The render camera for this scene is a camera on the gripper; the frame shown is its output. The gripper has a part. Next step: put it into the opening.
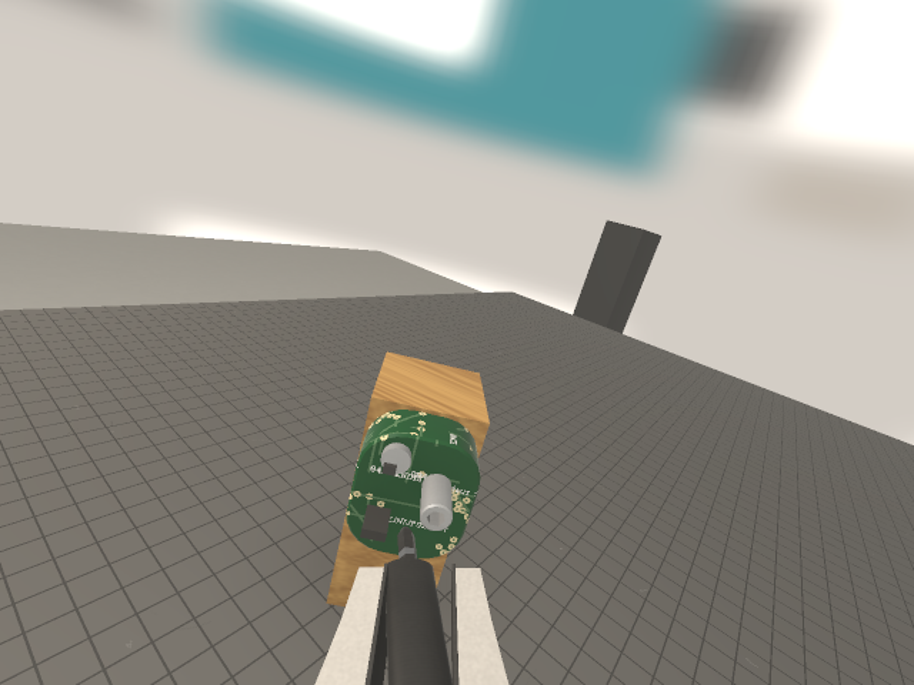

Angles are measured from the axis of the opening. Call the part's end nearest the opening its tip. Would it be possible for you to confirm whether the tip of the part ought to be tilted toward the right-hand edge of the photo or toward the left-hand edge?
It ought to be tilted toward the right-hand edge.
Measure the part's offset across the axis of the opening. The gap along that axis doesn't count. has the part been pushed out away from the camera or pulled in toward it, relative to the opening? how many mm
pushed out away from the camera, 3.3 mm
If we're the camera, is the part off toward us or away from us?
away from us
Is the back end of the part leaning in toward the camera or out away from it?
away
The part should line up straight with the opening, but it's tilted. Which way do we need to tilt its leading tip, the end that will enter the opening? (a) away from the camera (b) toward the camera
a
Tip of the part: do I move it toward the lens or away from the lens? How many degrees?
Away from the lens, 2°
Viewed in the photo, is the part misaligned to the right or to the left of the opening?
Left
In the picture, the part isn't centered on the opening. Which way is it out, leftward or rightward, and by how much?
Leftward, 7.0 mm
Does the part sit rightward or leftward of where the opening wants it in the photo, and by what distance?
Leftward, 7.0 mm
